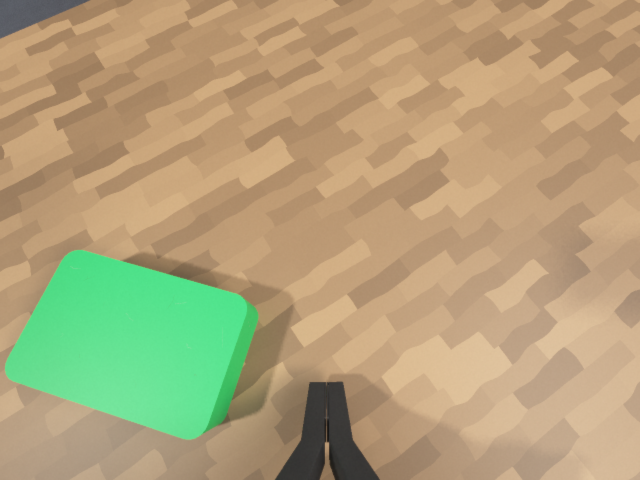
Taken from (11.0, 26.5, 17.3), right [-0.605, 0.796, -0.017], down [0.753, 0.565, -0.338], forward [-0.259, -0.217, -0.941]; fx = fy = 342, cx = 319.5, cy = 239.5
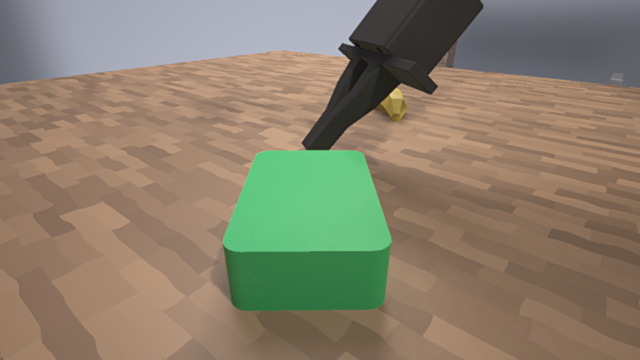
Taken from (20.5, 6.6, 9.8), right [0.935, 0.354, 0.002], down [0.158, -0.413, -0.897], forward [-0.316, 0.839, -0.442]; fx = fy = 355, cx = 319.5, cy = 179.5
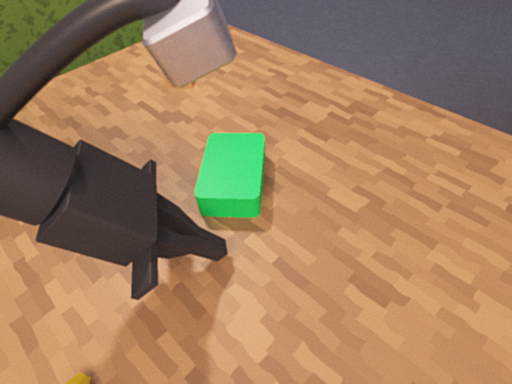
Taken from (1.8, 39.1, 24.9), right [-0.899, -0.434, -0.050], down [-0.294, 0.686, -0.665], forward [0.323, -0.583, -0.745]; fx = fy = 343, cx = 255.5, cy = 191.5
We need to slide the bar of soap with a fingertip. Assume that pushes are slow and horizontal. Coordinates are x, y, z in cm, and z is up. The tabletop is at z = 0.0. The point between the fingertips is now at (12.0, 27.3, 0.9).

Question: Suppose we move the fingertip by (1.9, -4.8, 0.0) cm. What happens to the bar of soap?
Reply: It slides along with almost no turn.

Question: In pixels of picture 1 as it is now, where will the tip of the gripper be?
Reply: (217, 360)

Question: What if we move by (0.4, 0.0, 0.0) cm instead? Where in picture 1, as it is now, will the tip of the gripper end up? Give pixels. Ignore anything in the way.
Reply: (321, 400)

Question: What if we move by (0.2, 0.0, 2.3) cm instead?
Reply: (323, 403)

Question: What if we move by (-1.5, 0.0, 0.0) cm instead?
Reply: (346, 364)
